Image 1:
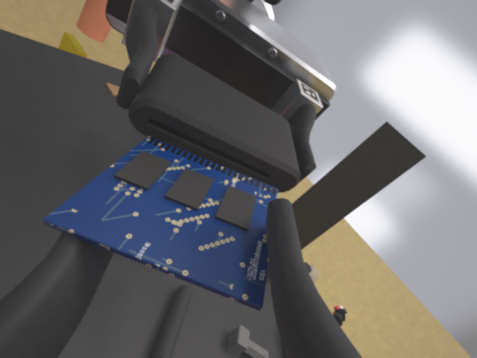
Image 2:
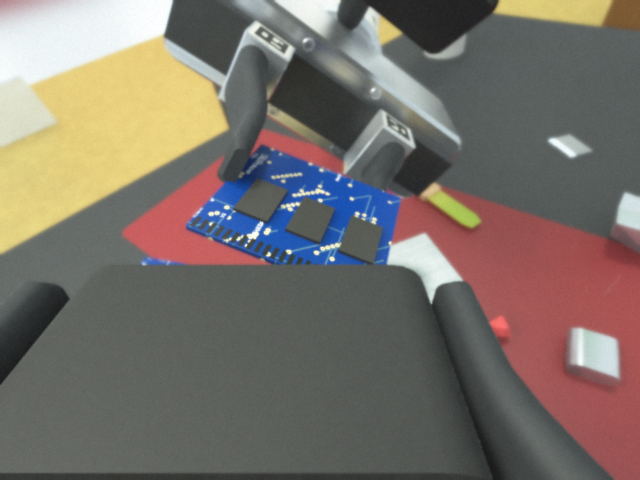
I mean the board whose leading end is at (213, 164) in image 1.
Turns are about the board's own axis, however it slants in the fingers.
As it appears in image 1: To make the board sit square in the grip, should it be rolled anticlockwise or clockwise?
Anticlockwise
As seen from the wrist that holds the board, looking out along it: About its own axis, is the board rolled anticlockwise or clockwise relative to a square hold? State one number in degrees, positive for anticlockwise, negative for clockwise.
-19
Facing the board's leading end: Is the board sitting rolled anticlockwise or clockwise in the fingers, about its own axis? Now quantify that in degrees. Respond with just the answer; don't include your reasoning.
Anticlockwise, 19°
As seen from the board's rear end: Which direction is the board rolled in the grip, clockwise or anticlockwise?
Clockwise
